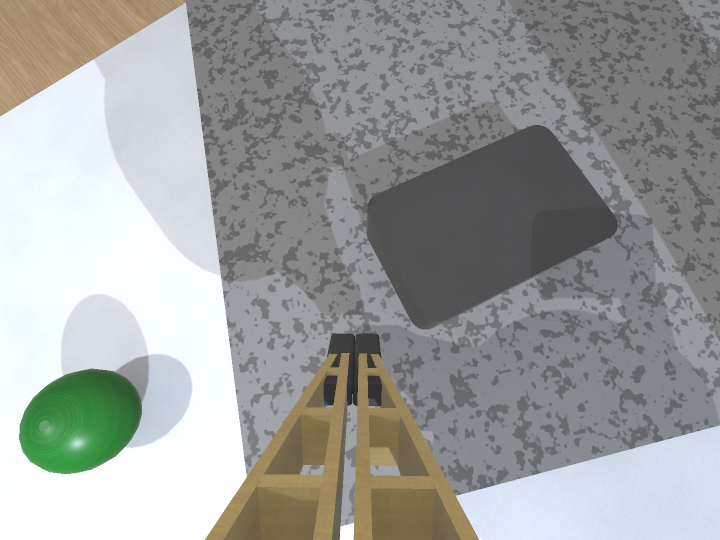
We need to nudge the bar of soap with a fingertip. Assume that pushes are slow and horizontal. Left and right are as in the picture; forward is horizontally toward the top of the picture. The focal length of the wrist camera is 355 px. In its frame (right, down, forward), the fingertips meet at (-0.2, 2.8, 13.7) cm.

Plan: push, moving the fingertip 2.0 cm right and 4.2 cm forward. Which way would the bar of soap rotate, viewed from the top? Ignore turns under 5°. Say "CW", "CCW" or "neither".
CW

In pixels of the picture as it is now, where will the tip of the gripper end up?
(403, 241)

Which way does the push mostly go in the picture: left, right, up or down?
up

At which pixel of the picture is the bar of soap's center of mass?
(480, 227)

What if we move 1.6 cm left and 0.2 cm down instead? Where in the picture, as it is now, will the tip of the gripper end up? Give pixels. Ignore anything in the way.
(312, 343)

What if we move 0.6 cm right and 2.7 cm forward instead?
(370, 274)
